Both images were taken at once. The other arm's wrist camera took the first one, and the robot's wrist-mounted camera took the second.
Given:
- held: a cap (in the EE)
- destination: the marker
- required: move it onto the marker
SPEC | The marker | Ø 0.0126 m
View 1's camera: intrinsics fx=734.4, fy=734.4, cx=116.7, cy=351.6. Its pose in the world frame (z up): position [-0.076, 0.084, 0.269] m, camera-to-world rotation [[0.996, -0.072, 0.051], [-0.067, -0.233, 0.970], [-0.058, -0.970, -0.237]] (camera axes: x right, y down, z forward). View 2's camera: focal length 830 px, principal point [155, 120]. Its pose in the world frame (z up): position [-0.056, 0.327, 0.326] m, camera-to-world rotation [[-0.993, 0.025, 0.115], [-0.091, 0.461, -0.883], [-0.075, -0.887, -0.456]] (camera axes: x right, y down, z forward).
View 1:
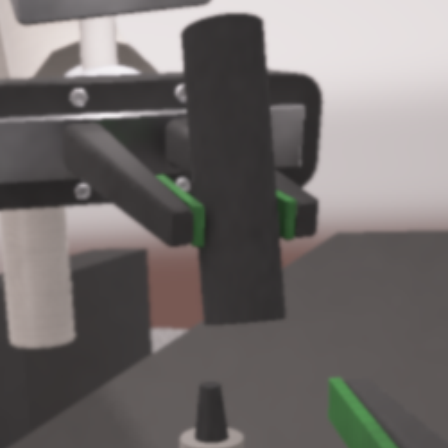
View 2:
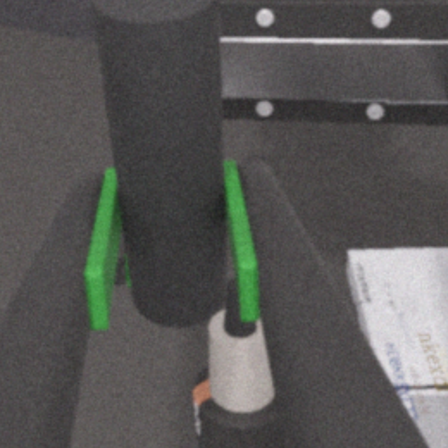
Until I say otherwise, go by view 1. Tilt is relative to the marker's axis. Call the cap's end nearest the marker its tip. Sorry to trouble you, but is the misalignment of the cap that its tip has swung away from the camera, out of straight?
No
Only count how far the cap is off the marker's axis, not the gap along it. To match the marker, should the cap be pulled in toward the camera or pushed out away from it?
Pulled in
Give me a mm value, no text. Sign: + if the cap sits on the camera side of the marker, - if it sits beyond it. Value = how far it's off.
-14
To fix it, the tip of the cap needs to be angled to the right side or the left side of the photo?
It needs to be angled to the left side.
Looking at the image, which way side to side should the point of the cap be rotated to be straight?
Left
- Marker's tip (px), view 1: [210, 384]
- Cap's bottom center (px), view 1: [244, 322]
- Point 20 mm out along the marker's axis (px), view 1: [206, 272]
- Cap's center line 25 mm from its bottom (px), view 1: [234, 190]
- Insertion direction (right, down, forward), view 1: [0.06, 0.97, 0.24]
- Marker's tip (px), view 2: [238, 283]
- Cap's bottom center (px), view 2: [179, 290]
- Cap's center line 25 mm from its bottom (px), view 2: [170, 174]
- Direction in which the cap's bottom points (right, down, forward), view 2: [0.07, 0.79, 0.61]
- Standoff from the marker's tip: 8 mm
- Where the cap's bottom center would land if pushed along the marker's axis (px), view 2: [182, 329]
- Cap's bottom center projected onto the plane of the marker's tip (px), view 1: [245, 363]
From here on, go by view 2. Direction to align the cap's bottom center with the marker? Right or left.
Right
